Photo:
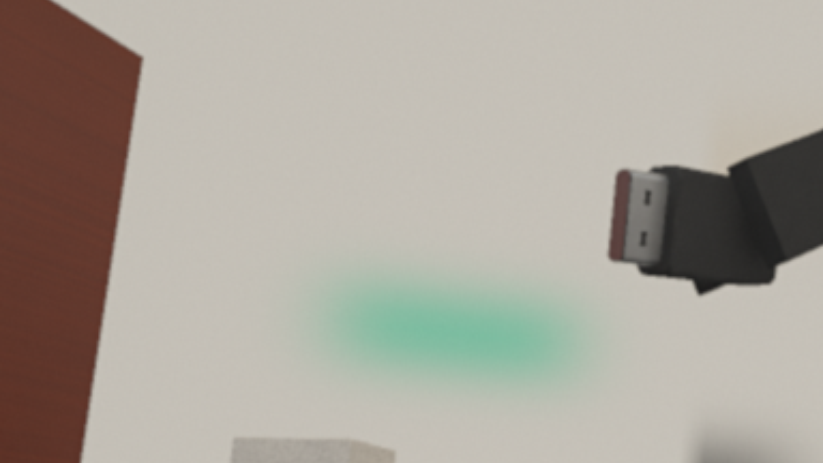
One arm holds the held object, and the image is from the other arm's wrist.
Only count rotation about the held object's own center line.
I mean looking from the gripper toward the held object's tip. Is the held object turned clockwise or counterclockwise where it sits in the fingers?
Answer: counterclockwise

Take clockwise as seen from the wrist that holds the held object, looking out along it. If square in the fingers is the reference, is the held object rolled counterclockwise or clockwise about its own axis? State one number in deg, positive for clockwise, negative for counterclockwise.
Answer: -19
